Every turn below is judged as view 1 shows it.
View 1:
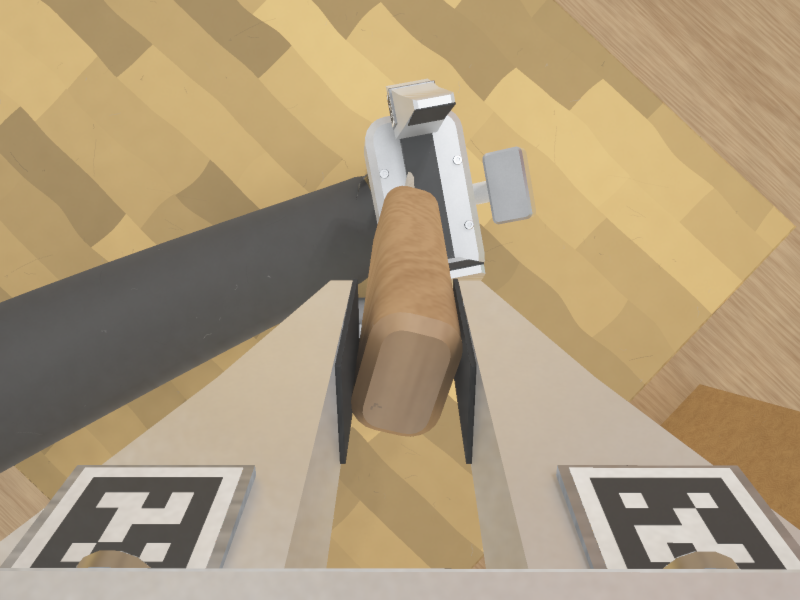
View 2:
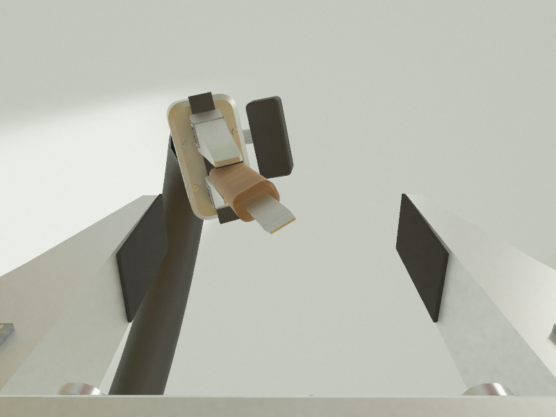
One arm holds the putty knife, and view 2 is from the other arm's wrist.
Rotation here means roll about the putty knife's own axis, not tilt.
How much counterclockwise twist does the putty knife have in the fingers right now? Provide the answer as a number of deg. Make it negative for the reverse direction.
-15
